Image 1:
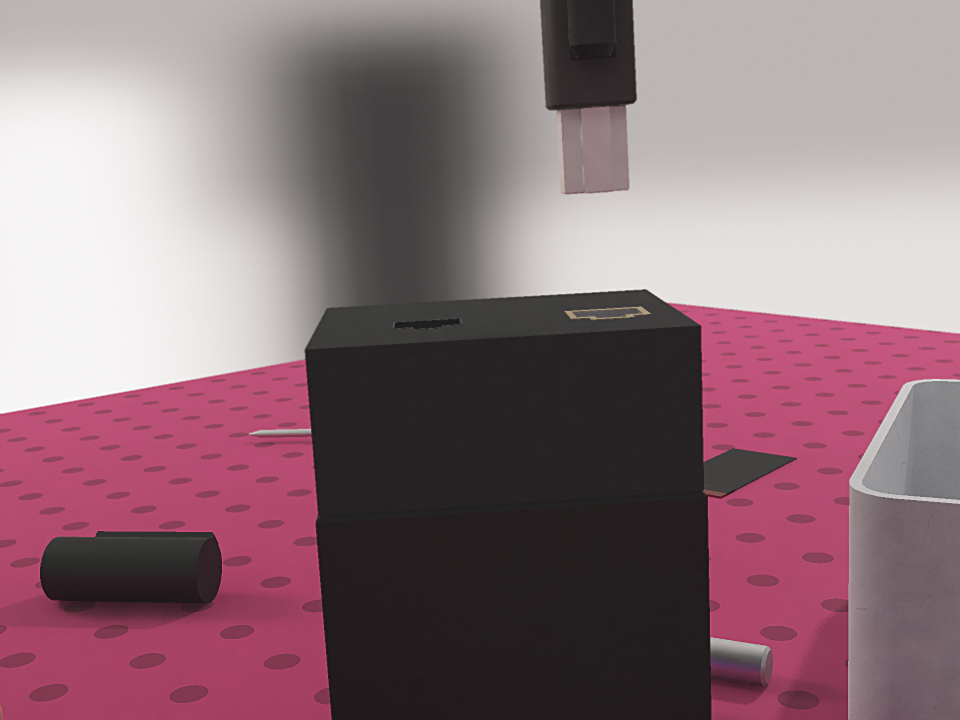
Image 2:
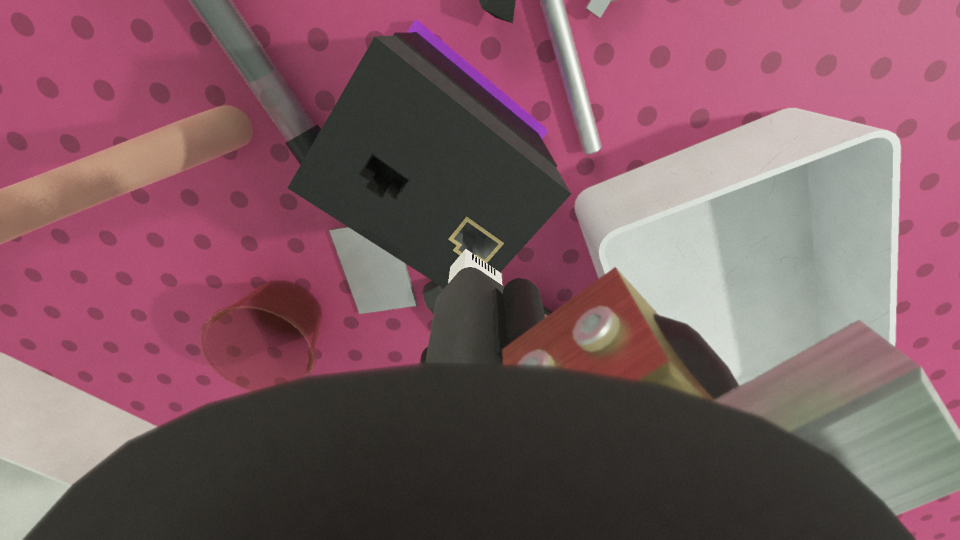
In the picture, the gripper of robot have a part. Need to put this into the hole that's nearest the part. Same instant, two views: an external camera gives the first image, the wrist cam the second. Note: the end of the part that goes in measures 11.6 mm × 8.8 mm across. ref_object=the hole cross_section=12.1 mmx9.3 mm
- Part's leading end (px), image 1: [594, 191]
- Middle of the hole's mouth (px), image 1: [607, 312]
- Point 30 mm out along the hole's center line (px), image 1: [601, 146]
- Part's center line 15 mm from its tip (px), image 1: [590, 107]
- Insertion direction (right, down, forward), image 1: [0.05, 0.98, 0.19]
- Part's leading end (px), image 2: [475, 269]
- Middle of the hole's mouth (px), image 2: [476, 241]
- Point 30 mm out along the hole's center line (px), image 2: [475, 292]
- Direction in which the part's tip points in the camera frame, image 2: [0.00, -0.47, 0.88]
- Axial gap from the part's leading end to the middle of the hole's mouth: 22.0 mm
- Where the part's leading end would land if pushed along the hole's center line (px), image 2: [476, 235]
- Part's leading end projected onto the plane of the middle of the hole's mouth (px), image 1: [598, 311]
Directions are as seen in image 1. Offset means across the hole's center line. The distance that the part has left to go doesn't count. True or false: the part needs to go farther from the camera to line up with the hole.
False
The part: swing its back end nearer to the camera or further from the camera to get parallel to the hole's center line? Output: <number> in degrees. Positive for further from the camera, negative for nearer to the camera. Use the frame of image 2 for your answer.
1
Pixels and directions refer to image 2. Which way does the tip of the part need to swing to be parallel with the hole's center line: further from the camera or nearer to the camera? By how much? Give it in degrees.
1 degree nearer
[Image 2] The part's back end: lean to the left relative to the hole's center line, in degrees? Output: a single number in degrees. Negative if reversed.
0
